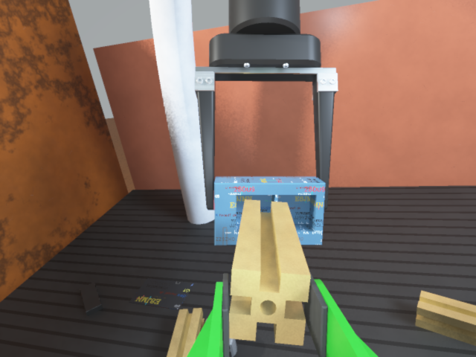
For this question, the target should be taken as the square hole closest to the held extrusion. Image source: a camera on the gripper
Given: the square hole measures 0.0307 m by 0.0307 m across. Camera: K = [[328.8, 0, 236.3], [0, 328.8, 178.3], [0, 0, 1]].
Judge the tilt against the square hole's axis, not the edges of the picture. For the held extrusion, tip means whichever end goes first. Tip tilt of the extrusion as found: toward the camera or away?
As found, the tip is tilted 2° away from the camera.
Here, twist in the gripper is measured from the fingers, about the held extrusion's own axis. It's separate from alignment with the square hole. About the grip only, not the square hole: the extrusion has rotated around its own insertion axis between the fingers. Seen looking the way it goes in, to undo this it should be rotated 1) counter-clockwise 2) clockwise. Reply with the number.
1
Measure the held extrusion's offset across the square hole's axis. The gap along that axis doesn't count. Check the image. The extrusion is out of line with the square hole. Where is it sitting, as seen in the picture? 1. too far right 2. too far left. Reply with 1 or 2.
1
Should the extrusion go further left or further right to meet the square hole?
left
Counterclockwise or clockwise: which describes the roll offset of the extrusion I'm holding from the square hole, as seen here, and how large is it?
Clockwise, 3°.
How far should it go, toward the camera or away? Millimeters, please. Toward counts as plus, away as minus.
-1.4 mm
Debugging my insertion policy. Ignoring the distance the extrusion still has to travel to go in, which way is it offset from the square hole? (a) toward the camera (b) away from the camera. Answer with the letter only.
a
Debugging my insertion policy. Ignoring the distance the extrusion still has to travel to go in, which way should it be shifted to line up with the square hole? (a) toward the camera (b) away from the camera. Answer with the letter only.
b
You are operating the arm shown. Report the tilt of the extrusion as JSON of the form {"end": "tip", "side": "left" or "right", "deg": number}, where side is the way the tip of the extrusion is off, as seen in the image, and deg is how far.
{"end": "tip", "side": "right", "deg": 5}
